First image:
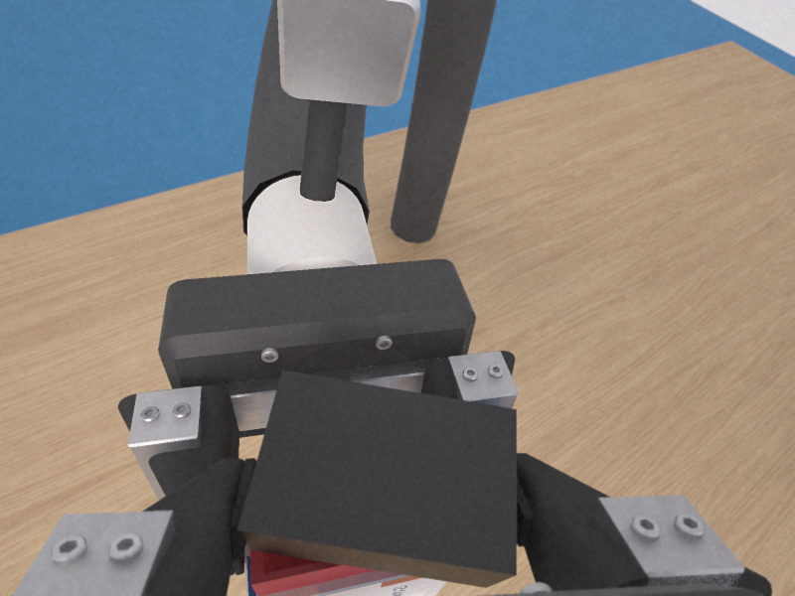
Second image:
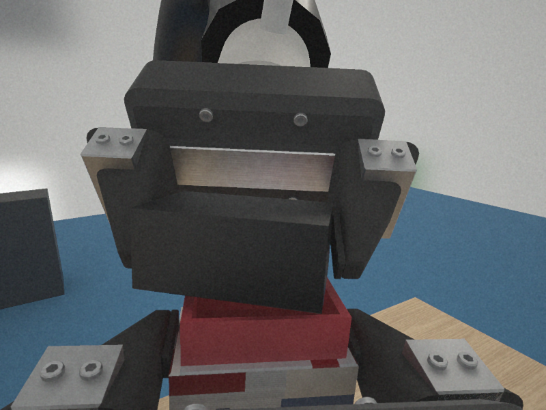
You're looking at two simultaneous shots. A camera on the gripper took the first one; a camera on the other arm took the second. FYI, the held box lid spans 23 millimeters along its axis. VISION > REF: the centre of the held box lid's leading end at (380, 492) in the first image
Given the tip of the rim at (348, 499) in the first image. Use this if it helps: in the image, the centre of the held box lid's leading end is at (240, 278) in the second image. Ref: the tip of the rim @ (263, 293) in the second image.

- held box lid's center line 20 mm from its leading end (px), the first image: (388, 468)
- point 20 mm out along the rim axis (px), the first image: (350, 469)
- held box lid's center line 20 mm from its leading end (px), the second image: (241, 215)
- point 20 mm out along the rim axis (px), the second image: (266, 234)
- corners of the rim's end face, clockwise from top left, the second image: (188, 273), (324, 272), (351, 317), (180, 322)
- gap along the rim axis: 4.8 mm
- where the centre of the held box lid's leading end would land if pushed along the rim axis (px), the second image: (239, 292)
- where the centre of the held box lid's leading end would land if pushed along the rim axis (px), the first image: (378, 499)
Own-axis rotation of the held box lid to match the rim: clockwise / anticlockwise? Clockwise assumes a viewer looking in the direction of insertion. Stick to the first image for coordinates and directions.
anticlockwise
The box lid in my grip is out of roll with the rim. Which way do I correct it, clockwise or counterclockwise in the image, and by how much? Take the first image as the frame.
Counterclockwise, by 19.5°.
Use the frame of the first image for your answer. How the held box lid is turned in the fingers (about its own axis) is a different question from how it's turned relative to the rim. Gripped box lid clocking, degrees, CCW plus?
-10.5°
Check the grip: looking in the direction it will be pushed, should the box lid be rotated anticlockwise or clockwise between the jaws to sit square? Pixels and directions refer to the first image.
It should be rotated anticlockwise between the jaws.
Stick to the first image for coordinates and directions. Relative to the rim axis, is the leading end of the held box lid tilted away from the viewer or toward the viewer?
away
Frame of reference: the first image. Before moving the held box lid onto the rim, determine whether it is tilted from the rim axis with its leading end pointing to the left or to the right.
left
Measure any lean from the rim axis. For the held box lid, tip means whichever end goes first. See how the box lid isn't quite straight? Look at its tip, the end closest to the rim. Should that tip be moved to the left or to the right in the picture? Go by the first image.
Right
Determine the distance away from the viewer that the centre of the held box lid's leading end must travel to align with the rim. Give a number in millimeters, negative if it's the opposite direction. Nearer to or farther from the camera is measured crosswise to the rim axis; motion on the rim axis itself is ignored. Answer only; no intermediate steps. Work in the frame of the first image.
-1.1
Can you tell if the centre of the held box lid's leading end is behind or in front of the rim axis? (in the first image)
behind
